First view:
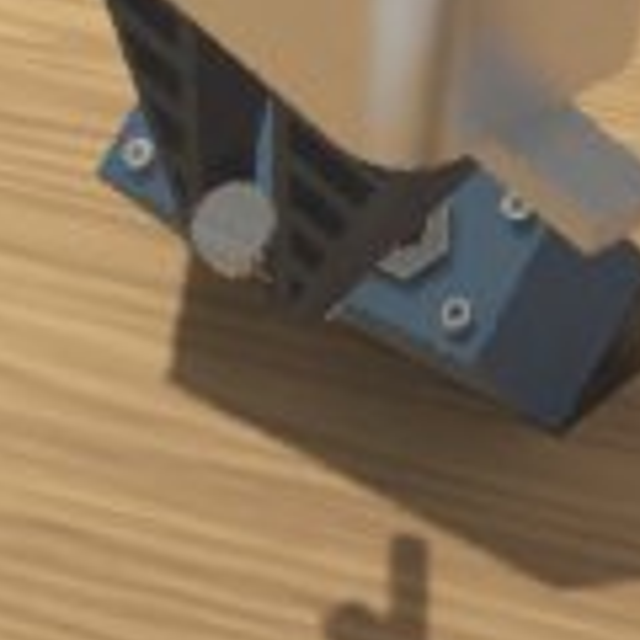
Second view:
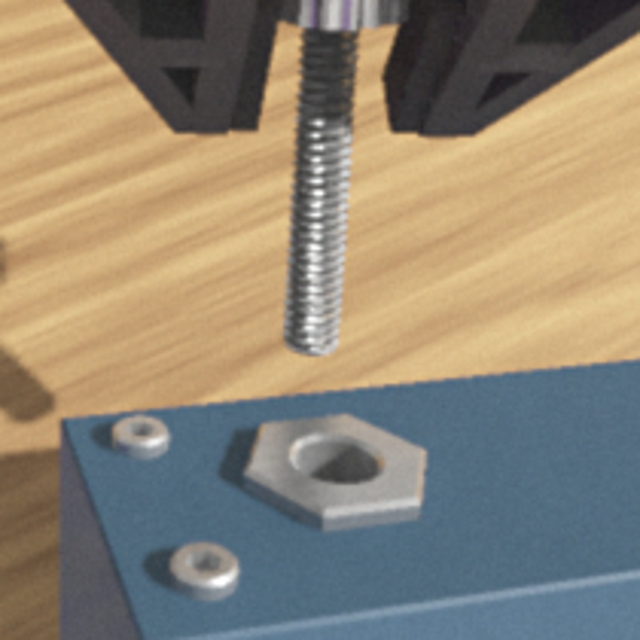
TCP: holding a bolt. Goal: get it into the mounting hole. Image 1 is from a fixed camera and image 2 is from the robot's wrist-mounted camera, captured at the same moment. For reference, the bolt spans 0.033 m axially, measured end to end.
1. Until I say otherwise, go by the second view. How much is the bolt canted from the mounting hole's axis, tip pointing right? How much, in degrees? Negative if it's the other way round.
0
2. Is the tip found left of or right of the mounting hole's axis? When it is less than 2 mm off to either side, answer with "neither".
Left
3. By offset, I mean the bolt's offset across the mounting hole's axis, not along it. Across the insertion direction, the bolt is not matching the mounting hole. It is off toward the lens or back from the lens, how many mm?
Back from the lens, 14.8 mm.
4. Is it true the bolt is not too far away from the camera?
No
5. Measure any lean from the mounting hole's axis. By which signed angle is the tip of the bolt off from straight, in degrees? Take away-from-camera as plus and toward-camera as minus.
+2°
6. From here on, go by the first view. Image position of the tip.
[325, 304]
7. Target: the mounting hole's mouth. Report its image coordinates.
[404, 226]
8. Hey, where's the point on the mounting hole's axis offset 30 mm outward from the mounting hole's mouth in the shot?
[317, 156]
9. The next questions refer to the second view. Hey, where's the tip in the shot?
[309, 343]
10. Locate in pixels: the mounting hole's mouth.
[337, 458]
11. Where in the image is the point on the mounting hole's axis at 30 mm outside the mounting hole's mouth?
[369, 66]
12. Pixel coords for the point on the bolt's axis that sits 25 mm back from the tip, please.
[327, 64]
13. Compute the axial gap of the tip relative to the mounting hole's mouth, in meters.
0.0021 m
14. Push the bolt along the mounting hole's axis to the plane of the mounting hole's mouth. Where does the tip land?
[308, 365]
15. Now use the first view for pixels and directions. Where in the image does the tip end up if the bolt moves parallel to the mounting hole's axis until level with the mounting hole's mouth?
[331, 308]
